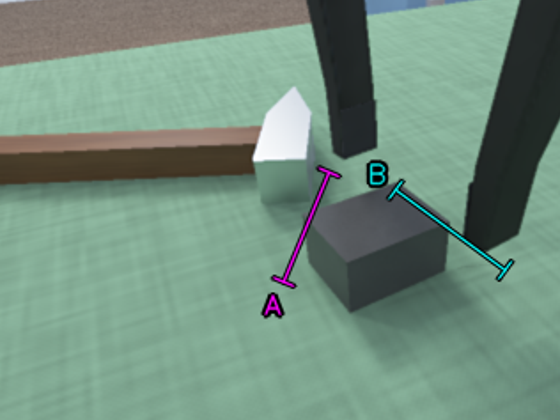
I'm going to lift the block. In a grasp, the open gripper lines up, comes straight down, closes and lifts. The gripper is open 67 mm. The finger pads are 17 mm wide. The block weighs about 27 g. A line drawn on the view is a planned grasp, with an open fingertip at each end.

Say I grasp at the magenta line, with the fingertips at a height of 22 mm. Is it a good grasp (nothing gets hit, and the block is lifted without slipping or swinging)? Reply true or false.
false
